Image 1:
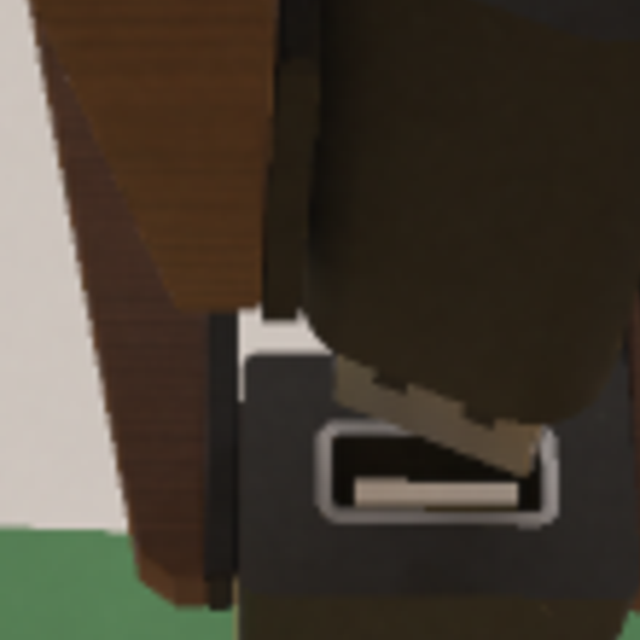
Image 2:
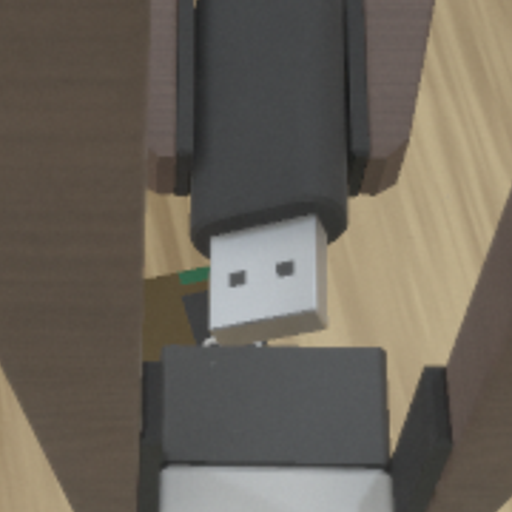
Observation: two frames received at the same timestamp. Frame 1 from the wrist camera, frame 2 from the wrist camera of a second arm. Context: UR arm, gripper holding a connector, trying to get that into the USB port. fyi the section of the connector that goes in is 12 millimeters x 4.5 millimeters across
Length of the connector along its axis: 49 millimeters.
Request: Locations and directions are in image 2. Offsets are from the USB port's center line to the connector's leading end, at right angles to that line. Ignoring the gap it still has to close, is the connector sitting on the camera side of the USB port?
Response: Yes
